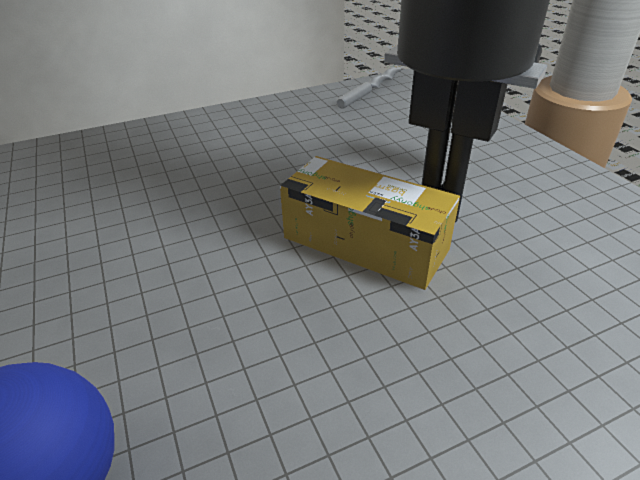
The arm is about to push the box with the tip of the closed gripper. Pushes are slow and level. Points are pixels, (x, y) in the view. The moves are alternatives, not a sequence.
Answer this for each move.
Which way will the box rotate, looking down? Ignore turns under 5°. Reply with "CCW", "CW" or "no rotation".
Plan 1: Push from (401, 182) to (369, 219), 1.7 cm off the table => no rotation
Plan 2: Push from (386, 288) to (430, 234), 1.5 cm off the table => CCW
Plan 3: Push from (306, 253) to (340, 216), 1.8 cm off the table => CW
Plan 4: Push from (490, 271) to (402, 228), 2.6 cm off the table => no rotation
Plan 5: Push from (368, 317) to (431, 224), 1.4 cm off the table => CCW
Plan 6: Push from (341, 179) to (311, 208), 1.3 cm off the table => CCW
